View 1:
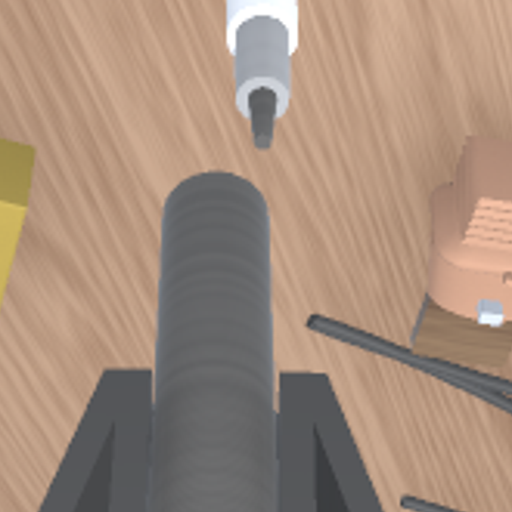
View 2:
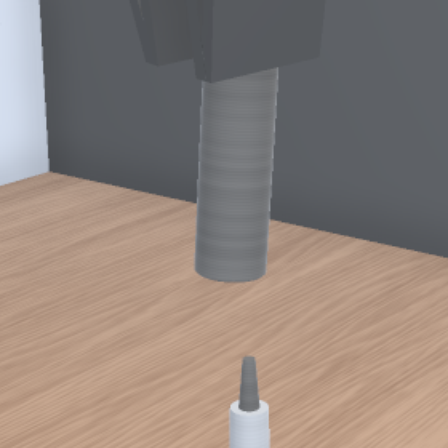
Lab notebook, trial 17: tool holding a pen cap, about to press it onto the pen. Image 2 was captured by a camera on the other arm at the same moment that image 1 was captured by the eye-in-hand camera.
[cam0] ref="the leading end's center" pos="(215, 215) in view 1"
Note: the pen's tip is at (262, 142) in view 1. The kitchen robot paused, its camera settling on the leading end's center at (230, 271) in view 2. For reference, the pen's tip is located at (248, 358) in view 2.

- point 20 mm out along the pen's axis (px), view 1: (263, 272)
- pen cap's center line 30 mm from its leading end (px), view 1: (213, 424)
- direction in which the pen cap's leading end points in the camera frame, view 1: [0.01, -0.70, 0.71]
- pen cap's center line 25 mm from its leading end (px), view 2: (239, 93)
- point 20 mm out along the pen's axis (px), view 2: (247, 221)
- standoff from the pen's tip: 11.6 mm
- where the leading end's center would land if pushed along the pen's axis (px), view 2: (231, 348)
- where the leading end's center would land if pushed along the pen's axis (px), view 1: (217, 142)
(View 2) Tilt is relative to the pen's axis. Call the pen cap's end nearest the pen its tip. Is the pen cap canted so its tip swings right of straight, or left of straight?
Left
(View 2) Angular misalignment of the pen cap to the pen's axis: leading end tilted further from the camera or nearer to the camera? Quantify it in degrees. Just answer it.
nearer, 1°
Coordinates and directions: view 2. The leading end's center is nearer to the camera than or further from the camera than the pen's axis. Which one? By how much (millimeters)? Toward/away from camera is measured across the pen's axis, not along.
further, 3.7 mm
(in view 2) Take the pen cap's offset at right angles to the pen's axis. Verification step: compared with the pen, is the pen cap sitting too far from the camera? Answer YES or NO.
YES
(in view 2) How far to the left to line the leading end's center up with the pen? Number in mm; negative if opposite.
-2.5
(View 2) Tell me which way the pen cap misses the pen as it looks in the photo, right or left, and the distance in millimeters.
Left, 2.5 millimeters
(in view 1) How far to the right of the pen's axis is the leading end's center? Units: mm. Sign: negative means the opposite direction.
-4.5
